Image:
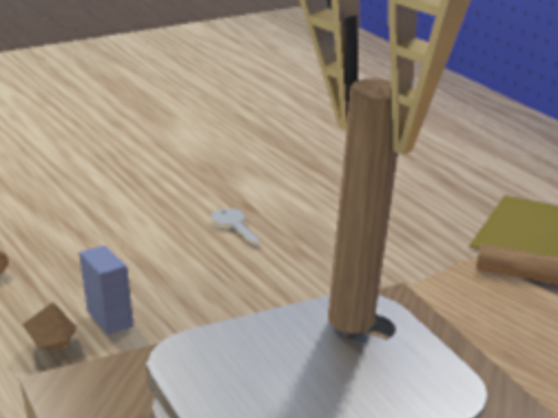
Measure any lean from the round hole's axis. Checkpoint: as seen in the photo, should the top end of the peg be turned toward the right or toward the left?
left
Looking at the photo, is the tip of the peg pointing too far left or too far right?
It's pointing too far left.
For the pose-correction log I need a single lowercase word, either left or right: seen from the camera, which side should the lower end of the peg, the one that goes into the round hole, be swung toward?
right
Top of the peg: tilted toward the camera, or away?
Toward
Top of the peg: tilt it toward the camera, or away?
Away
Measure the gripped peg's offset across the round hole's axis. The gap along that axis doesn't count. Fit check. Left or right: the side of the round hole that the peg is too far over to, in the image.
Left
